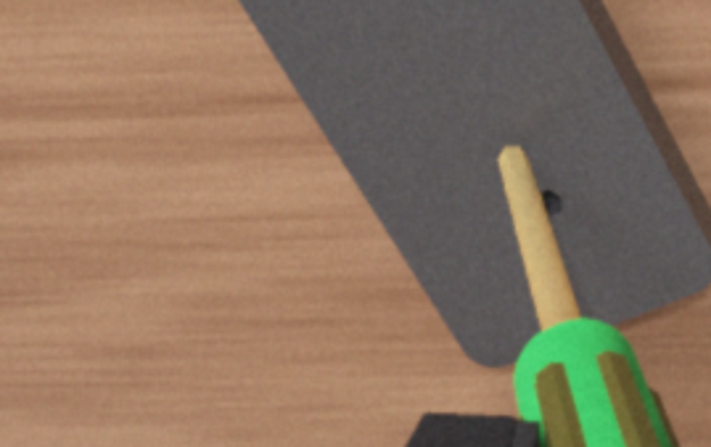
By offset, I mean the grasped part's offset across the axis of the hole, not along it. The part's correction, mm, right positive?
7 mm
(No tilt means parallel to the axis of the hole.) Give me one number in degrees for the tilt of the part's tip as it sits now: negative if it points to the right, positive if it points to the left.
+11.6°
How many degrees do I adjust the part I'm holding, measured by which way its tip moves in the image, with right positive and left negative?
11.6°
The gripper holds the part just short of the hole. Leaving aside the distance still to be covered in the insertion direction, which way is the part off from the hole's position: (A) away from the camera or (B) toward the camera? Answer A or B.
B
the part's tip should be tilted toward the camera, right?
yes
